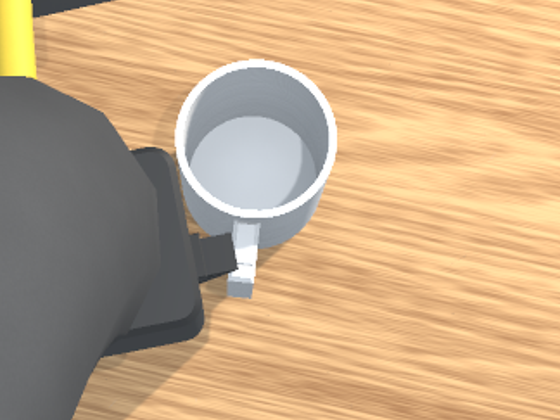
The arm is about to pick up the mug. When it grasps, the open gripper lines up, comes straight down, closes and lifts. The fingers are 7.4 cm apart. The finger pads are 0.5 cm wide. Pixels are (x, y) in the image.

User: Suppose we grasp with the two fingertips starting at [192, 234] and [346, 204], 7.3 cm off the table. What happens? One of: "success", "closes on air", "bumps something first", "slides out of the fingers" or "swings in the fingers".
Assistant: success
